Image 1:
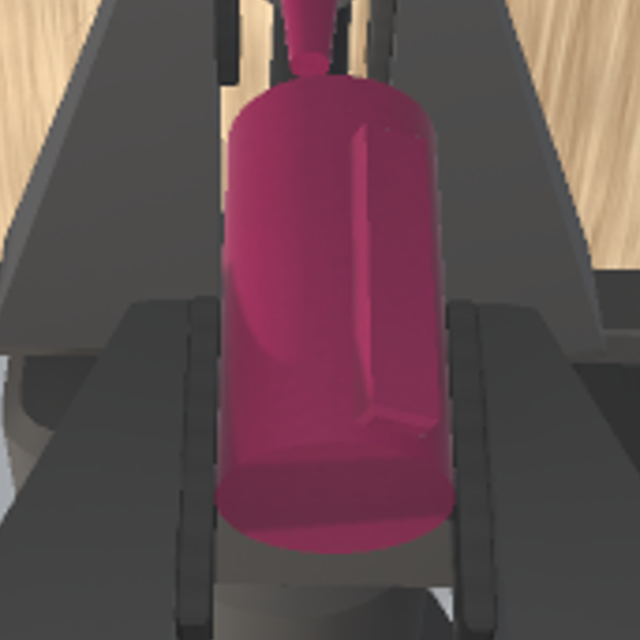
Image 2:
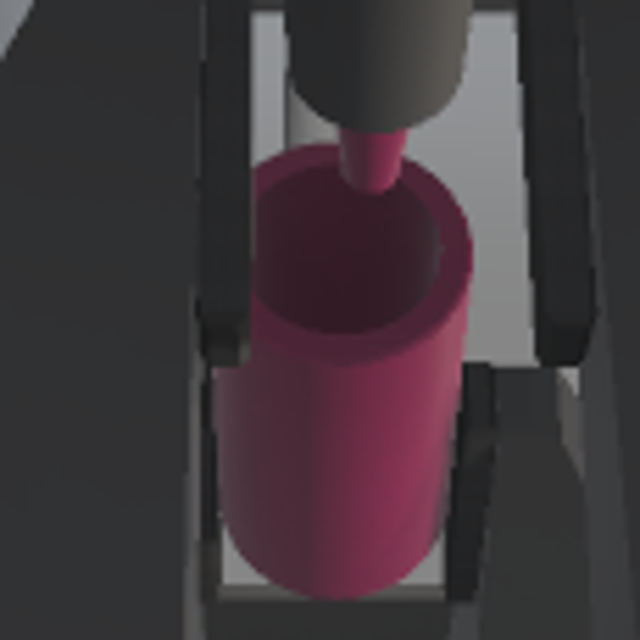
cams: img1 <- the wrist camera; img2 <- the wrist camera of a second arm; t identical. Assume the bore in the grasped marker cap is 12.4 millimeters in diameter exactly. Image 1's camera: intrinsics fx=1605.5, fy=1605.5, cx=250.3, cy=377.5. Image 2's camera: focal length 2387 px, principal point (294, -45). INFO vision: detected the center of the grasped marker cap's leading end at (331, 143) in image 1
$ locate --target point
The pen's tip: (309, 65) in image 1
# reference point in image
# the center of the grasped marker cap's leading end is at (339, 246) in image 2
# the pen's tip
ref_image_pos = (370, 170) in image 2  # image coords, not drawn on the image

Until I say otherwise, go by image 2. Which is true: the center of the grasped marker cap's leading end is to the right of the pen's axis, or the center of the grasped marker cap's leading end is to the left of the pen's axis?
Left
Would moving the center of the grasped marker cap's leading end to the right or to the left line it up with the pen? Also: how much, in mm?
Right, 1.7 mm
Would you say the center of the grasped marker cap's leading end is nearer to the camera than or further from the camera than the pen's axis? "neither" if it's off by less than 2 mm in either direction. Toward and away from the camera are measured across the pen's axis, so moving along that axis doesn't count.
neither
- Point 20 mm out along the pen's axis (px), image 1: (310, 265)
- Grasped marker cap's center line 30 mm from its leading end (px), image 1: (334, 480)
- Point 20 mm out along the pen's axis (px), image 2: (363, 348)
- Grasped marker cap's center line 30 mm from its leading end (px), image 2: (333, 481)
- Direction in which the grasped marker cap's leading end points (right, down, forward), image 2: [0.00, -0.64, -0.76]
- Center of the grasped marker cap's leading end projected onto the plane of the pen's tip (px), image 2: (342, 169)
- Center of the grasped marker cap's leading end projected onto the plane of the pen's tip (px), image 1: (330, 64)
